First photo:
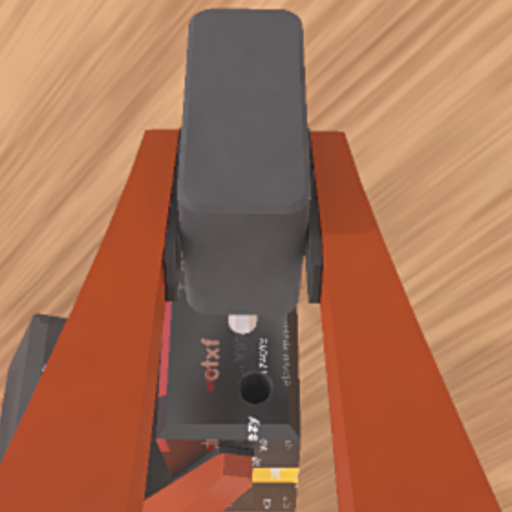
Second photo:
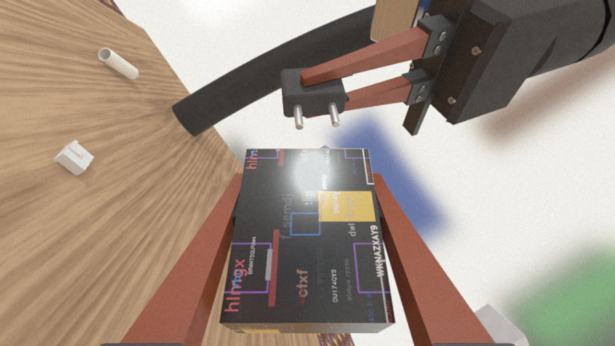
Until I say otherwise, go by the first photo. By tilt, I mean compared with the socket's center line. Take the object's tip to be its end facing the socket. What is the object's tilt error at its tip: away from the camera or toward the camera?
The tip is off by 6° toward the camera.

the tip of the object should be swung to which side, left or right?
right

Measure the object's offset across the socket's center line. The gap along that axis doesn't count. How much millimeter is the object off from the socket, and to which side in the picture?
1.3 mm to the left

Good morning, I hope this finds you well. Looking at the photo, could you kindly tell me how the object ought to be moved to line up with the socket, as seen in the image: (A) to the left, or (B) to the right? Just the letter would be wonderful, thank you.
B

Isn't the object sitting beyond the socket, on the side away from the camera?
Yes

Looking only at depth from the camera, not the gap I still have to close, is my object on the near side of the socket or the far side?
It's on the far side.

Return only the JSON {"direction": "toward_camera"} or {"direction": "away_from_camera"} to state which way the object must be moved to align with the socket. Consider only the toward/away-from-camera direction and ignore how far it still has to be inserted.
{"direction": "toward_camera"}
